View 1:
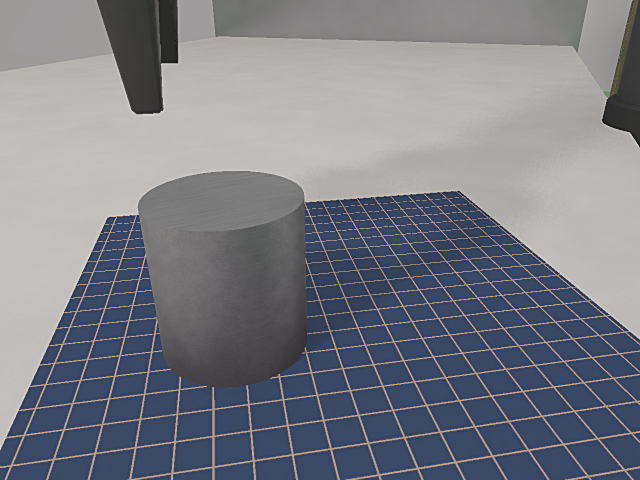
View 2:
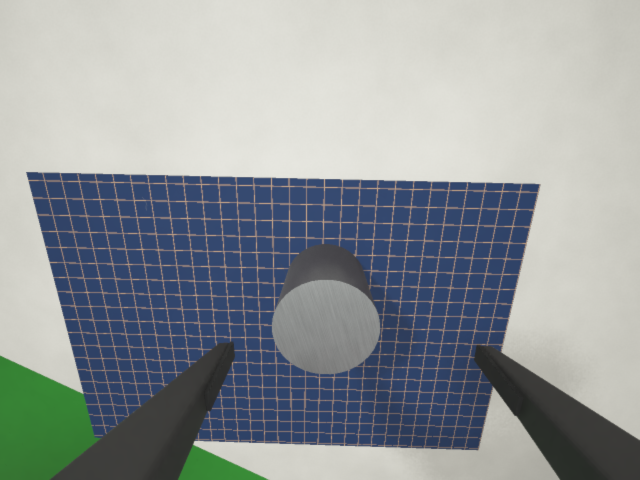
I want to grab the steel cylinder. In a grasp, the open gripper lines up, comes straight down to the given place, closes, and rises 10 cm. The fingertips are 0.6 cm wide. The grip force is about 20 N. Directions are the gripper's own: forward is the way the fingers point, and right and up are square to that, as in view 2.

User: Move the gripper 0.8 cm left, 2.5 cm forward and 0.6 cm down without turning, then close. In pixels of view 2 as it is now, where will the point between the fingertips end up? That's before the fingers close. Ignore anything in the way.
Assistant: (329, 324)

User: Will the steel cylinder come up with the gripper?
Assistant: No

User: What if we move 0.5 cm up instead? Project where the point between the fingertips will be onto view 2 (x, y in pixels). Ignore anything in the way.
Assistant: (354, 338)

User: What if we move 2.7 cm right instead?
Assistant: (435, 351)

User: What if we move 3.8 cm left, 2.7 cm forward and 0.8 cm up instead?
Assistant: (256, 290)

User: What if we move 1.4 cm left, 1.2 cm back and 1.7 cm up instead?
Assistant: (311, 325)
